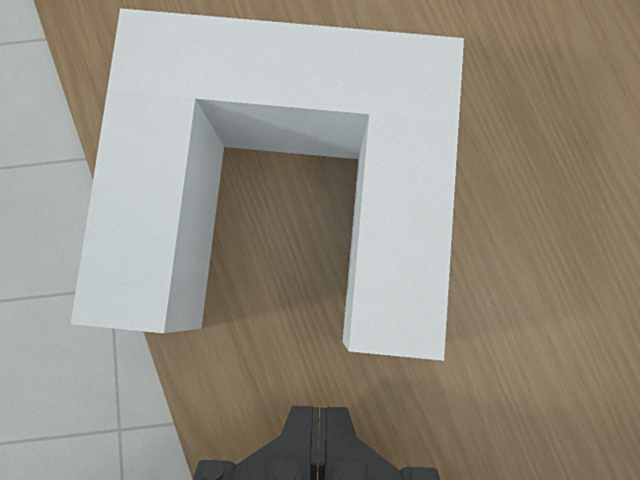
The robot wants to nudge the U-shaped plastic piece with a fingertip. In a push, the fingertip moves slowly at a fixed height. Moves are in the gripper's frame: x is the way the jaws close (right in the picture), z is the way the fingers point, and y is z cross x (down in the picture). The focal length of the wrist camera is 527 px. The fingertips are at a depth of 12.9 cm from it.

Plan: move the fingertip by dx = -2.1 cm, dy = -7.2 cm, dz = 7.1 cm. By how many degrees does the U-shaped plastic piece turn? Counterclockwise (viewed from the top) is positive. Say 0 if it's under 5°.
0
